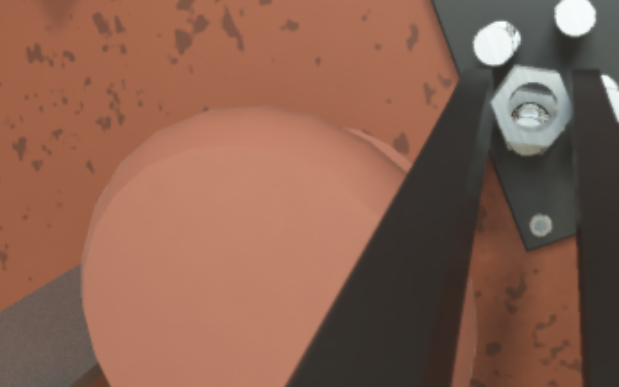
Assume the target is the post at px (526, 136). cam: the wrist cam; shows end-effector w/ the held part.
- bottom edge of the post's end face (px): (527, 155)
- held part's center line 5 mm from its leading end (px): (532, 106)
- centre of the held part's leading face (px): (530, 102)
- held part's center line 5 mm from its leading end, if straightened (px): (529, 106)

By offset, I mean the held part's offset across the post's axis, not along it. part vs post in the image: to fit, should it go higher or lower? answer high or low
low

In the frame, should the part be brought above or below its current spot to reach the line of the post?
Below
